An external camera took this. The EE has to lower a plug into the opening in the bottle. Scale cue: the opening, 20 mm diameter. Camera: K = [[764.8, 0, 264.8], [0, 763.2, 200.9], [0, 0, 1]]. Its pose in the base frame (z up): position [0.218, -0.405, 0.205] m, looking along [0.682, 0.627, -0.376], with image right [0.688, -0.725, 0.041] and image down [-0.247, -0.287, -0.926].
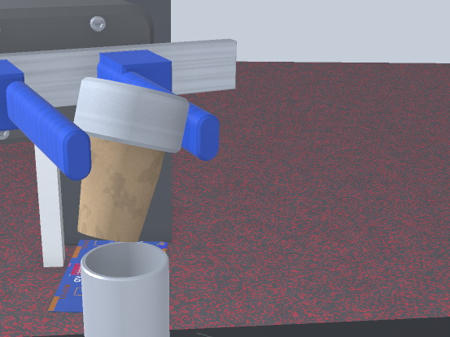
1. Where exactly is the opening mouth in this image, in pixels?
(125, 259)
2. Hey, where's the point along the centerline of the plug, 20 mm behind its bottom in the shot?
(123, 158)
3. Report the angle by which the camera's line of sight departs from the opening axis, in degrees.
64
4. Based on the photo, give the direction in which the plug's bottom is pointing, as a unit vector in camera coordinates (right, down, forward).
[-0.20, 0.98, 0.06]
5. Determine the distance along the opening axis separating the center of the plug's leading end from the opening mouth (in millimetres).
6.4
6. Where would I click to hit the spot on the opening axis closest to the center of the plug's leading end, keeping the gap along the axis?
(124, 236)
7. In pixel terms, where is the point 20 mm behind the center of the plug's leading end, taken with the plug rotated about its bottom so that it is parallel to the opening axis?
(105, 161)
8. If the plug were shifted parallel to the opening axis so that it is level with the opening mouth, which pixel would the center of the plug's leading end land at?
(109, 257)
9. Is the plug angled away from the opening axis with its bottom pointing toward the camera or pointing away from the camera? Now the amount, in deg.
16° toward
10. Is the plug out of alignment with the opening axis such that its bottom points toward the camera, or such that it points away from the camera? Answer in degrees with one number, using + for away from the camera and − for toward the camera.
-16
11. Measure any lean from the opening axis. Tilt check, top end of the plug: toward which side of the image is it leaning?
Right
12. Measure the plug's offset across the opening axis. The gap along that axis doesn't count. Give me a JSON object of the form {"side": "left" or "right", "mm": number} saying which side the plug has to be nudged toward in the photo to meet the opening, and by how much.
{"side": "right", "mm": 4.1}
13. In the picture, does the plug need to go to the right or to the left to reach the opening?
It needs to go to the right.
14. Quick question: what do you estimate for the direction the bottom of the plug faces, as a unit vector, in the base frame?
[-0.34, -0.09, -0.94]
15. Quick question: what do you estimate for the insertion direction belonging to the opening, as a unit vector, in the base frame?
[0.00, 0.00, -1.00]
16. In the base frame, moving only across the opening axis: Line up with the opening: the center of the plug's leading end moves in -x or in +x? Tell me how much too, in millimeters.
2.6 mm +x
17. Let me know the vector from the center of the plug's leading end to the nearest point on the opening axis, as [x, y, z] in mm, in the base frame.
[2.6, -3.4, 0.0]
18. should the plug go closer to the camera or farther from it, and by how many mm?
closer to the camera, 1.3 mm
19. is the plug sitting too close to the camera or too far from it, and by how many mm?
too far from the camera, 1.3 mm
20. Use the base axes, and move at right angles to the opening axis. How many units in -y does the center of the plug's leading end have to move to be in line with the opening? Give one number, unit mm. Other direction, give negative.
3.4
